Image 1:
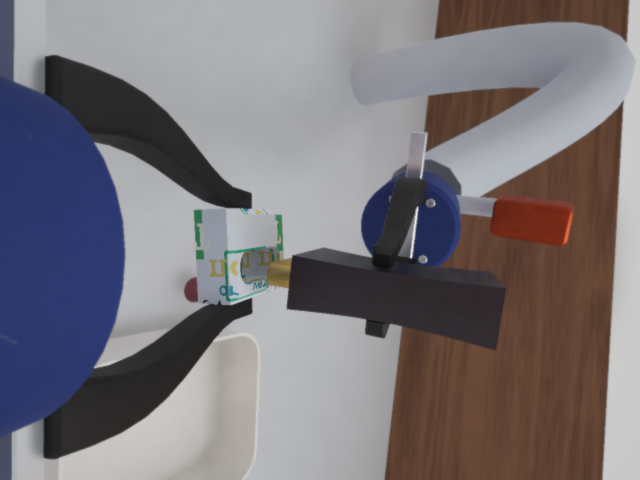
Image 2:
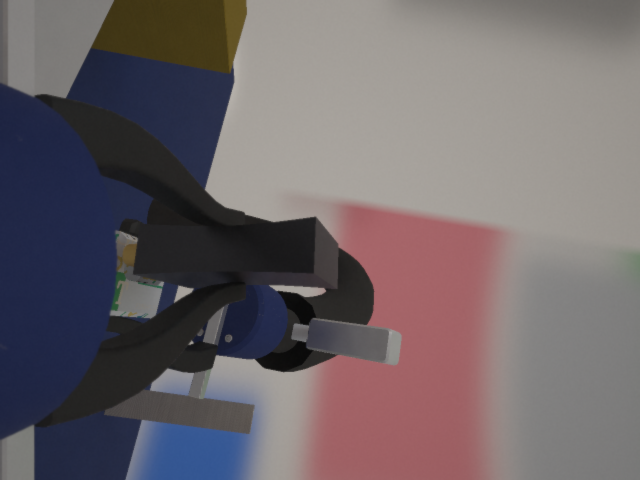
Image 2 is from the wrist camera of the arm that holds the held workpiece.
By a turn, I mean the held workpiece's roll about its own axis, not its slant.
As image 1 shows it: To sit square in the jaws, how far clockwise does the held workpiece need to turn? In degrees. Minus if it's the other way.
-12
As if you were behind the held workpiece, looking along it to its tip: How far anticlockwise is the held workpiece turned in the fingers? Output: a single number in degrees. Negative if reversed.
-12
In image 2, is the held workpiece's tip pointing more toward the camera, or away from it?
Away
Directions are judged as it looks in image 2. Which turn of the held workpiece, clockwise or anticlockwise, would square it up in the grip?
Anticlockwise
